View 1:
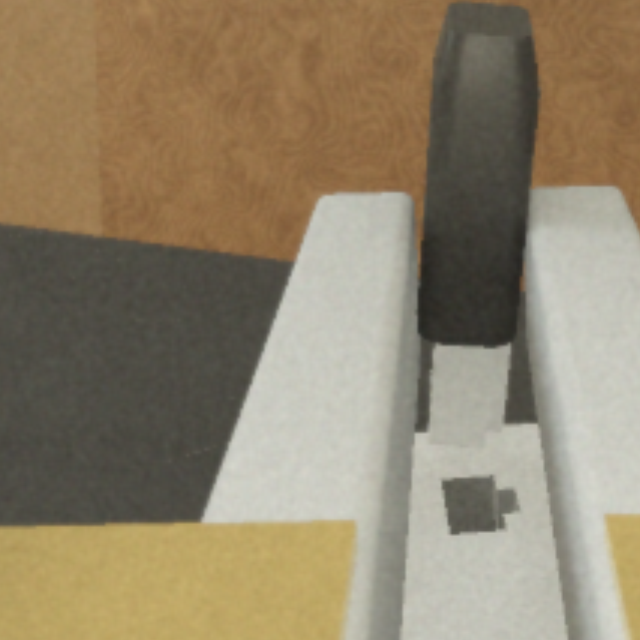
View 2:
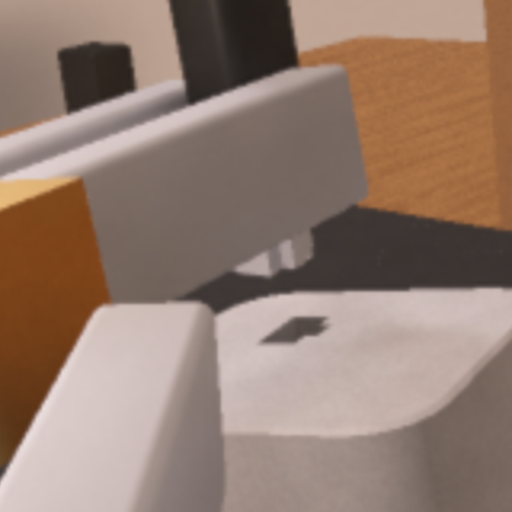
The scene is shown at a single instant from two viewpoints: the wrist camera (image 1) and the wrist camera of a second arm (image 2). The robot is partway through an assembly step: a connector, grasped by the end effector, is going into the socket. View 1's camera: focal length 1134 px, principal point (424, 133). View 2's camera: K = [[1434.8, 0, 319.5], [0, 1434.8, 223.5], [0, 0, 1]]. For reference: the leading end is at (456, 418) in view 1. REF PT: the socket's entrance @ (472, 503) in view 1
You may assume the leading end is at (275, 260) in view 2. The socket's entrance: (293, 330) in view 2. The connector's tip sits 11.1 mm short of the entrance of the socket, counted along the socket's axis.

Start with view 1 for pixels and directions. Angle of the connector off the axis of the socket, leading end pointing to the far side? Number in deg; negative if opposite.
+5
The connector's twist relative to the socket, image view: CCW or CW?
CW
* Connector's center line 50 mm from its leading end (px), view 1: (488, 21)
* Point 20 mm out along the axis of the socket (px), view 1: (467, 356)
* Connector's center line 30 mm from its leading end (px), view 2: (242, 74)
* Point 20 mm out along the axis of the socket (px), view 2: (268, 207)
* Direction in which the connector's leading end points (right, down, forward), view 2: [0.15, 0.92, 0.36]
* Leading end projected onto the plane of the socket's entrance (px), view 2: (288, 327)
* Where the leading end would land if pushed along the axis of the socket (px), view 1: (459, 499)
